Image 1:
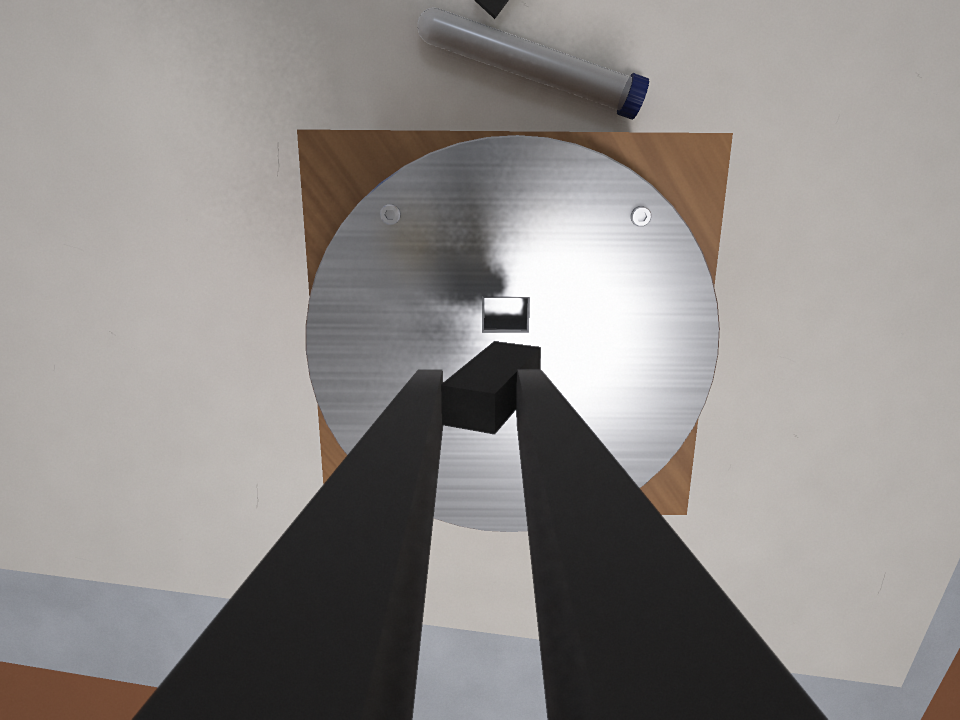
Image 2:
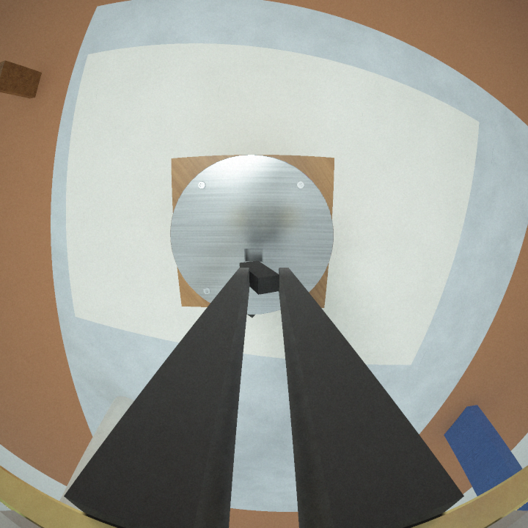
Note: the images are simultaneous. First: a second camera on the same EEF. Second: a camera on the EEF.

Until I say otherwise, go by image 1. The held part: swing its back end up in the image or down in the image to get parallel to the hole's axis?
up
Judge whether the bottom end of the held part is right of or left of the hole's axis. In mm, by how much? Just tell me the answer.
right, 1.4 mm
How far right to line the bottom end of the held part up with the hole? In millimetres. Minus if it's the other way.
-1.4
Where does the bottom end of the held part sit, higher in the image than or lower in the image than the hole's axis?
lower
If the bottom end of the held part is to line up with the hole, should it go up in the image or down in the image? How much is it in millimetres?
up, 2.2 mm
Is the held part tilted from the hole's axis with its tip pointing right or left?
right
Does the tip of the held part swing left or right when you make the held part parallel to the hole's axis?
left
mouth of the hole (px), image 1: (505, 314)
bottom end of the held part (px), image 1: (517, 361)
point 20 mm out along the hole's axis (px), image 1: (508, 334)
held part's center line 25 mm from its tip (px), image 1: (474, 402)
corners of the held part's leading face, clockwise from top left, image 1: (494, 340), (541, 346), (540, 381), (494, 375)
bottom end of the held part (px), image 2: (249, 268)
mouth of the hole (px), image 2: (253, 255)
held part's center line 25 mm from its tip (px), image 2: (266, 282)
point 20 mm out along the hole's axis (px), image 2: (252, 264)
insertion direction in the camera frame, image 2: [0.00, -0.31, 0.95]
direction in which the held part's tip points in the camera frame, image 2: [-0.38, -0.25, 0.89]
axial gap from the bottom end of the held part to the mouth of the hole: 34.1 mm
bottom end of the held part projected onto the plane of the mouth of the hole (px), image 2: (251, 252)
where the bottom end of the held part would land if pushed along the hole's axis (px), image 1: (510, 322)
